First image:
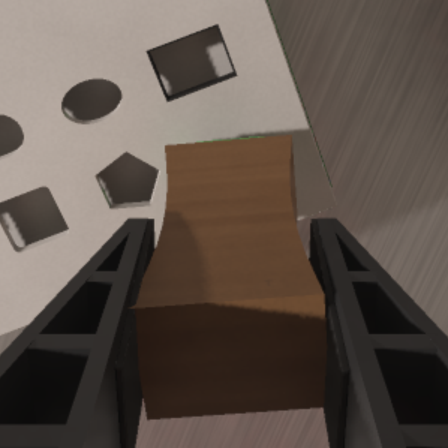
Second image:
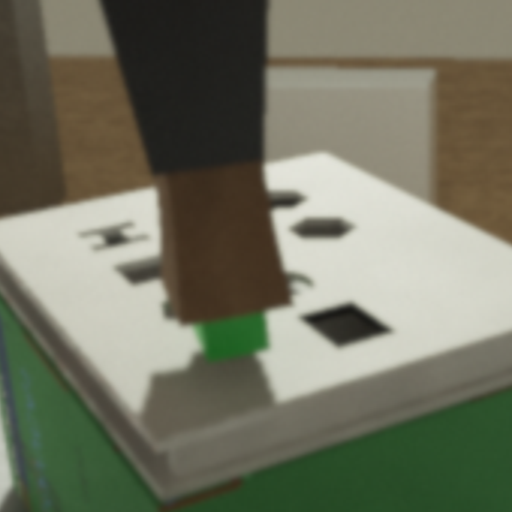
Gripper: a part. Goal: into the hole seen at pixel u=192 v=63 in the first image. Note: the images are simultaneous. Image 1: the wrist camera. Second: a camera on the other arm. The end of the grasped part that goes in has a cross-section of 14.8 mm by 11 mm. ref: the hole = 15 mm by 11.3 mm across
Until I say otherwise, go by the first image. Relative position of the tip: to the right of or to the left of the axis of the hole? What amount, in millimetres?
right, 3.4 mm

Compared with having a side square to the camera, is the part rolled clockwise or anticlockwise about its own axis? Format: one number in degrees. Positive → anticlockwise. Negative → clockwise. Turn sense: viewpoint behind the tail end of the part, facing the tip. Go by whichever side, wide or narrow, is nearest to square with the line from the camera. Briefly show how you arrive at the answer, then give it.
Across its tip, its midline runs from [200, 163] to [264, 158]
Square to the camera, that would run from [200, 160] to [264, 160]
So it's rolled about 5° anticlockwise
So: 5

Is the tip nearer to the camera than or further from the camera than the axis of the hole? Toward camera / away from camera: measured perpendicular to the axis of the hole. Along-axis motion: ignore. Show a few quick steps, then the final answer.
The first image: tip at [232, 160], hole at [192, 63]
The second image: tip at [231, 343], hole at [345, 323]
Let g be the gap along the axis, d the offset away from the first image's camera, and s the offset to the right in the first image
s ≈ 3.4 mm
In the first image it looks 22.4 mm out along the axis: 0.29 g + 0.96 d - 0.04 s = 22.4
In the second image it looks -2.7 mm out along the axis: 0.9 g - 0.16 d - 0.4 s = -2.7
Solving: g = 2.5 mm, d = 22.7 mm
So: further

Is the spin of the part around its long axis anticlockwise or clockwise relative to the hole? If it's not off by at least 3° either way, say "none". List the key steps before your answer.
Across its tip, its midline runs from [200, 163] to [264, 158]
Matched to the hole, that would run from [202, 170] to [262, 151]
So it's rolled about 14° clockwise
So: clockwise

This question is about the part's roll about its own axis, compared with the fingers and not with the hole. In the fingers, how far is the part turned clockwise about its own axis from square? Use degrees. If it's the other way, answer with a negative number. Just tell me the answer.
-5

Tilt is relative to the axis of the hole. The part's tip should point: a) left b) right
a

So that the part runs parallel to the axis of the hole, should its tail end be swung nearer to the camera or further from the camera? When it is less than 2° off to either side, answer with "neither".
neither

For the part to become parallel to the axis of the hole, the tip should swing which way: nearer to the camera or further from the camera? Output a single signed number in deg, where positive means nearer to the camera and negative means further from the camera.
-1

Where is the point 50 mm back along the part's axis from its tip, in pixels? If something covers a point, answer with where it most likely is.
[232, 331]

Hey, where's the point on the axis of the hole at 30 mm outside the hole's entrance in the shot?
[202, 115]

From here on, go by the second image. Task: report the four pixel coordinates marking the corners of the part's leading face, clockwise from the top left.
[196, 336], [253, 325], [269, 350], [208, 362]

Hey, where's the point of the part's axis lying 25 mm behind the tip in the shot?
[211, 204]

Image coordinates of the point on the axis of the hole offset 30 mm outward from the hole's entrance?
[339, 168]

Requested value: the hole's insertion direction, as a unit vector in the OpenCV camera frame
[0.04, 0.92, 0.39]

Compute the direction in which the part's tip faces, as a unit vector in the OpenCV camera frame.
[0.11, 0.95, 0.29]

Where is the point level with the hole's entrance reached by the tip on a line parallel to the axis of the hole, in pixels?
[232, 357]

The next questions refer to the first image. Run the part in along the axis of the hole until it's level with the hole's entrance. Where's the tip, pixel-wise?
[230, 155]

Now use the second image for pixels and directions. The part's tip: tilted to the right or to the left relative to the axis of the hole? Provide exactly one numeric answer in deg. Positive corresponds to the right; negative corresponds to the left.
4

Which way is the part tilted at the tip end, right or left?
Right

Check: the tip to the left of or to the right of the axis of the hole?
left

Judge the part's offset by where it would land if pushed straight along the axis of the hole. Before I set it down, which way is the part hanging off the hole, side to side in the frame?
Left
